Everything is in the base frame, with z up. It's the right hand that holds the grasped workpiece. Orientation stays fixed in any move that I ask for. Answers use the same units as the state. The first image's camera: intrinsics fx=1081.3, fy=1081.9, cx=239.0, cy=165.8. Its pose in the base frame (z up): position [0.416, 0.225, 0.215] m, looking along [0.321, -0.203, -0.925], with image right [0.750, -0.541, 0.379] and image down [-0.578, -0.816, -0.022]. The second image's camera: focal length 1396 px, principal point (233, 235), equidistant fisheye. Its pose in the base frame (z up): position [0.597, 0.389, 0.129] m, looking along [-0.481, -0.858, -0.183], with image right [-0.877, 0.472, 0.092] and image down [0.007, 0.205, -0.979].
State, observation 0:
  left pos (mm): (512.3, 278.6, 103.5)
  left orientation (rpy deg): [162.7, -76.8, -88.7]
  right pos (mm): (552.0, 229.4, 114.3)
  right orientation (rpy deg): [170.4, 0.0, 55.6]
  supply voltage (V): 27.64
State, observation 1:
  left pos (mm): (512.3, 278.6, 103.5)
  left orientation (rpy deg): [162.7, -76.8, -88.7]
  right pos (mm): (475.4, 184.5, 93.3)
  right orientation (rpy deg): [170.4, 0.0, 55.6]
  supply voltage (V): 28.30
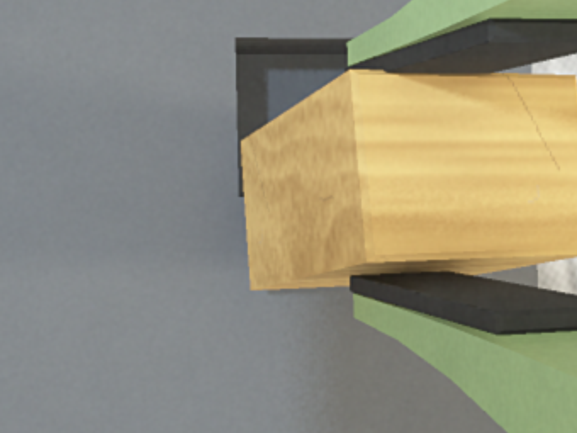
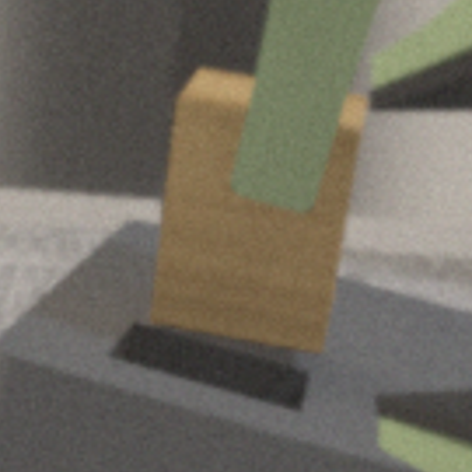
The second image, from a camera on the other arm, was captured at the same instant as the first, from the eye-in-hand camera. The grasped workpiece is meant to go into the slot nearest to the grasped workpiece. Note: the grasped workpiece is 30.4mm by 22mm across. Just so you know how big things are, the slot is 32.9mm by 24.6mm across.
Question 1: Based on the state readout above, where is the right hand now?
(475.4, 184.5, 93.3)
